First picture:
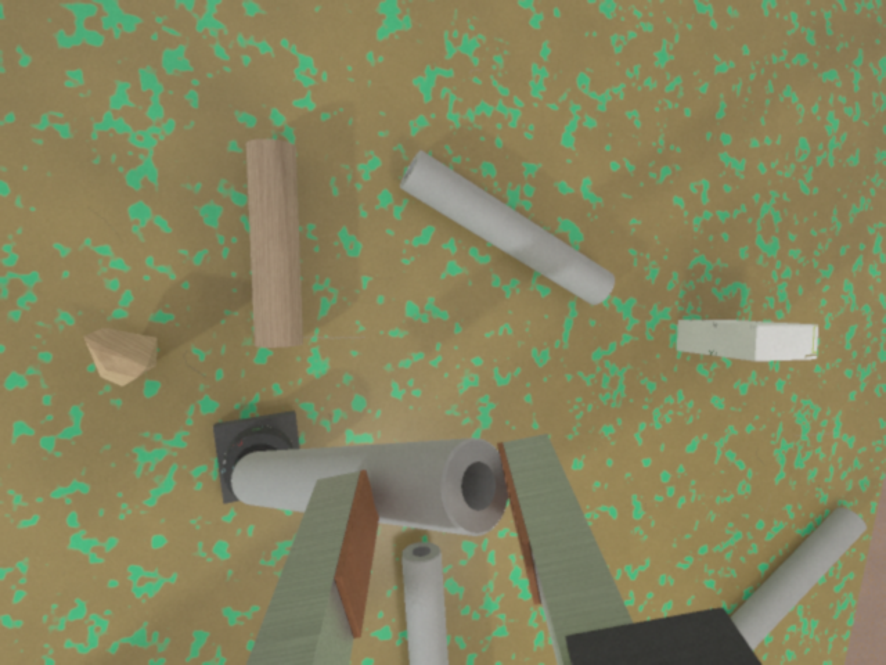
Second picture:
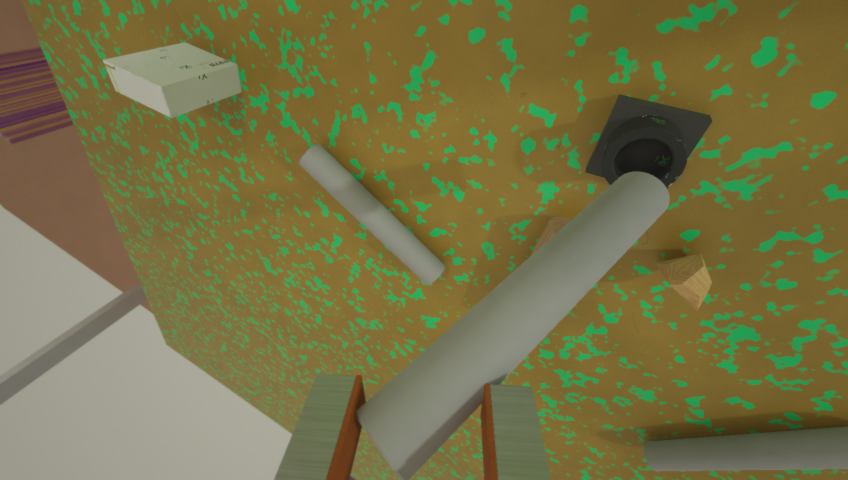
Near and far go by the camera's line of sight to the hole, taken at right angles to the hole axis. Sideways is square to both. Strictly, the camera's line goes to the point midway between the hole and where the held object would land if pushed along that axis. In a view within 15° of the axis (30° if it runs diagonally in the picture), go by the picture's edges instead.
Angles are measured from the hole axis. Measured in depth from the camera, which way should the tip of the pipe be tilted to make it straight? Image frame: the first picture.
Toward the camera

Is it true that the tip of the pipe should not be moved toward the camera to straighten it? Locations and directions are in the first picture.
No

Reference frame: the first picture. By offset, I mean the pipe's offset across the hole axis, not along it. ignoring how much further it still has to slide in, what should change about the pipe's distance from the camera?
make it farther

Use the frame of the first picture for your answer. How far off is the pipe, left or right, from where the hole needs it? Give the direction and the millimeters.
1 mm left

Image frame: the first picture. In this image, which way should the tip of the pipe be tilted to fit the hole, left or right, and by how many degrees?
Right, 21.0 degrees
